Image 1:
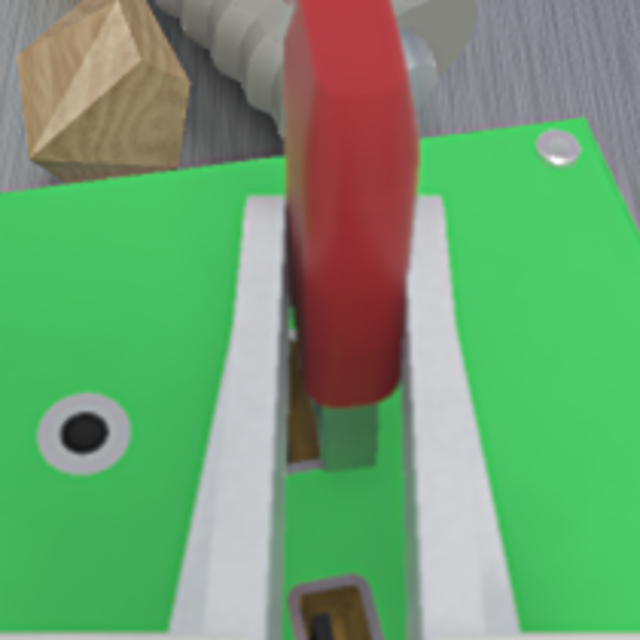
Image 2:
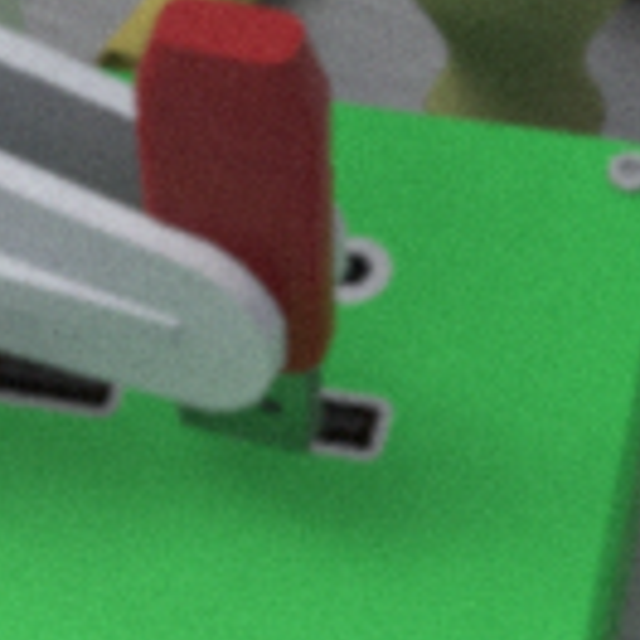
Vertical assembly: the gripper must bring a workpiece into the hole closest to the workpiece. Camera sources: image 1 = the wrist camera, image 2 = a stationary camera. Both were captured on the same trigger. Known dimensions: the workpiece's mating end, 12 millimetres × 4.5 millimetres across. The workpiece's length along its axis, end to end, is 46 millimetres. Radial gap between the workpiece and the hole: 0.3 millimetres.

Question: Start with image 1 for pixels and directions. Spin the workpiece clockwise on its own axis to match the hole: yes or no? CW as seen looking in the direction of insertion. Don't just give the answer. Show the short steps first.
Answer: Across its tip, its midline runs from (313, 411) to (365, 405)
Matched to the hole, that would run from (314, 413) to (365, 403)
So it's rolled about 5° clockwise
=> no

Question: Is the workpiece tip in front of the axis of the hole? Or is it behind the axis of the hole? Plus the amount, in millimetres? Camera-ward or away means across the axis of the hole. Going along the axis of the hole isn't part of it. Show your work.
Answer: Image 1: tip at (339, 408), hole at (281, 400)
Image 2: tip at (251, 422), hole at (307, 418)
Let g be the gap along the axis, d the offset away from image 1's camera, and s the offset to the right in image 1
s ≈ 5.1 mm
In image 1 it looks -0.2 mm out along the axis: 0.53 g + 0.85 d - 0.03 s = -0.2
In image 2 it looks 0.0 mm out along the axis: 0.6 g - 0.46 d - 0.66 s = 0.0
Solving: g = 3.8 mm, d = -2.4 mm
=> in front, 2.4 mm

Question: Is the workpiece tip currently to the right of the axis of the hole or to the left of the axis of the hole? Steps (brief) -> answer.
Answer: Tip at (339, 408), hole at (281, 400)
Gap along the axis ≈ 3.7 mm
Pushed straight in, it lands at (336, 431)
Its miss has a component of 58.2 px to the right
Scale that way ≈ 11.33 px/mm
Offset = 58.2 / 11.33 = 5.1 mm
=> right

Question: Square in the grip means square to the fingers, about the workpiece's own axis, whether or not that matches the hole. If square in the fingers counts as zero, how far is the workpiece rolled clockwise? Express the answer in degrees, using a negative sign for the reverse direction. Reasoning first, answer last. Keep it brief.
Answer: Across its tip, its midline runs from (313, 411) to (365, 405)
Square in the fingers, that would run from (313, 408) to (365, 408)
So it's rolled about 9° anticlockwise
=> -9

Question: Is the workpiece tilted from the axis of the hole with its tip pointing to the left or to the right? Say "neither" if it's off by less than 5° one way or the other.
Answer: neither

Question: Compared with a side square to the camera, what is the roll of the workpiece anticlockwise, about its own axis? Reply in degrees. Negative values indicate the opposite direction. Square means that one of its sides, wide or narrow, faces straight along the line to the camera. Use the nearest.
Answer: 10

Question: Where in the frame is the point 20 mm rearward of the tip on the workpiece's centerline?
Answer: (344, 269)

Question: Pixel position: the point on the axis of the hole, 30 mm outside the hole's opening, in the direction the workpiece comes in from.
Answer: (302, 183)

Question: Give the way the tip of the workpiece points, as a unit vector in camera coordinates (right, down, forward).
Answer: [-0.02, 0.70, 0.71]

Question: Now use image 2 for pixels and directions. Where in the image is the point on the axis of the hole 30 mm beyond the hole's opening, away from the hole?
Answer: (292, 195)

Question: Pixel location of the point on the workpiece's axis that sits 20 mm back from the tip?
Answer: (242, 265)

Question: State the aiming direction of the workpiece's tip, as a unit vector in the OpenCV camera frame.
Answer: [0.03, 0.63, 0.78]

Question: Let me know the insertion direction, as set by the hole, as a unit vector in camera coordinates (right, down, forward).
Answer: [0.05, 0.58, 0.81]

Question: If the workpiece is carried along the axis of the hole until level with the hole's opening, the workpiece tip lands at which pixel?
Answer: (253, 448)
